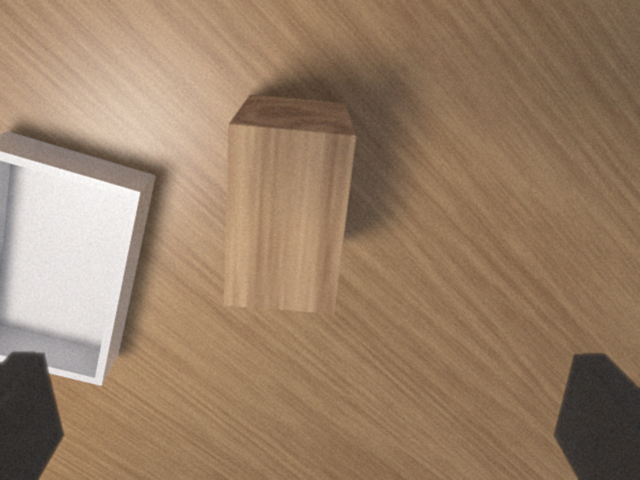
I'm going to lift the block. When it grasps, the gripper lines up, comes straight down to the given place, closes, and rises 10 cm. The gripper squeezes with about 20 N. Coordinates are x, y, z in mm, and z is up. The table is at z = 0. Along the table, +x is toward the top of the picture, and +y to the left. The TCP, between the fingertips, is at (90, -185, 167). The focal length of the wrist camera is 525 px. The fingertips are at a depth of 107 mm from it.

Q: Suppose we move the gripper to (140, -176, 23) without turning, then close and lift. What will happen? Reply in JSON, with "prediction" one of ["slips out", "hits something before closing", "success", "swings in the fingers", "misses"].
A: {"prediction": "misses"}

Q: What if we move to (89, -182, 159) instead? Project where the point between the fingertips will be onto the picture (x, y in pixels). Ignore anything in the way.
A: (301, 371)

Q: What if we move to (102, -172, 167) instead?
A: (247, 344)

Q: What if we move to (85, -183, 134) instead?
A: (304, 325)

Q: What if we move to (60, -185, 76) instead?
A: (312, 295)

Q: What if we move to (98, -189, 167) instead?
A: (334, 361)

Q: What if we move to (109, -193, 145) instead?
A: (349, 260)
